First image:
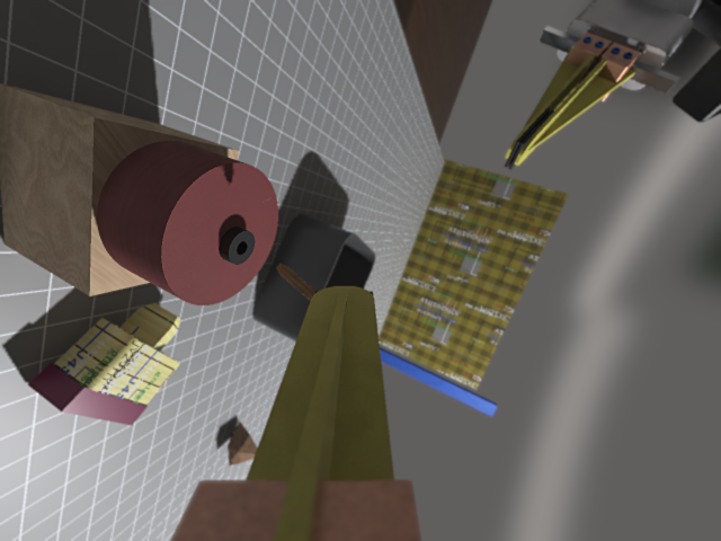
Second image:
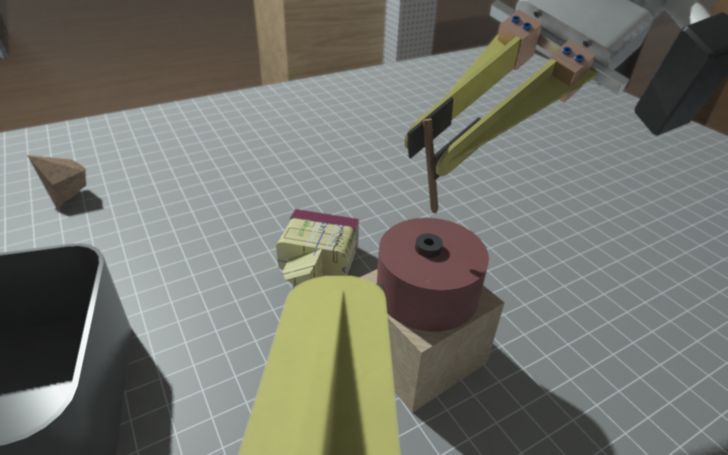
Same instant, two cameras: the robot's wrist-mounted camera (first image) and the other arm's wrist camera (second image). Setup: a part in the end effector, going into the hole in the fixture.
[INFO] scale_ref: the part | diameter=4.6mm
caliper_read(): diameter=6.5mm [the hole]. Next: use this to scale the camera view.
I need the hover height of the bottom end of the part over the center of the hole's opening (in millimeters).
20.9 mm
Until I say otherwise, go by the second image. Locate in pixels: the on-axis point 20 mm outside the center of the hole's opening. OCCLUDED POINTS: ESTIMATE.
(433, 214)
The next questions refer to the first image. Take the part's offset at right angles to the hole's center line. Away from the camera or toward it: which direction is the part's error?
Toward the camera.
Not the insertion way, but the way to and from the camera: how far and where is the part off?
1.1 mm too close to the camera
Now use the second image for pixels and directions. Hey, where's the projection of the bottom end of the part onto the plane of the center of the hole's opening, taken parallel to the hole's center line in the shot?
(430, 240)
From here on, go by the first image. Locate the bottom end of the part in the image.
(279, 266)
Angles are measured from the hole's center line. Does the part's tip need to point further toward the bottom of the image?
Yes
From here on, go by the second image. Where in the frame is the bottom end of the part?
(434, 212)
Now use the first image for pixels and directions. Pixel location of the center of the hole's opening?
(242, 247)
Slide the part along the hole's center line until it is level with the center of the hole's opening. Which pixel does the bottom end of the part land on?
(240, 248)
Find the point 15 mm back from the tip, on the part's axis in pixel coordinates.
(304, 288)
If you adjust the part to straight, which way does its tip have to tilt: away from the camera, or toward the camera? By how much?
Away from the camera, 6 degrees
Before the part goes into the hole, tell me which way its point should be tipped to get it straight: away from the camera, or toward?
Away
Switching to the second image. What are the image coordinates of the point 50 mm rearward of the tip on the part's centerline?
(427, 124)
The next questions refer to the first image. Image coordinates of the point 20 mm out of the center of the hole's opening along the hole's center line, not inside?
(279, 264)
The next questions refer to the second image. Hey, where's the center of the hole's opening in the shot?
(429, 241)
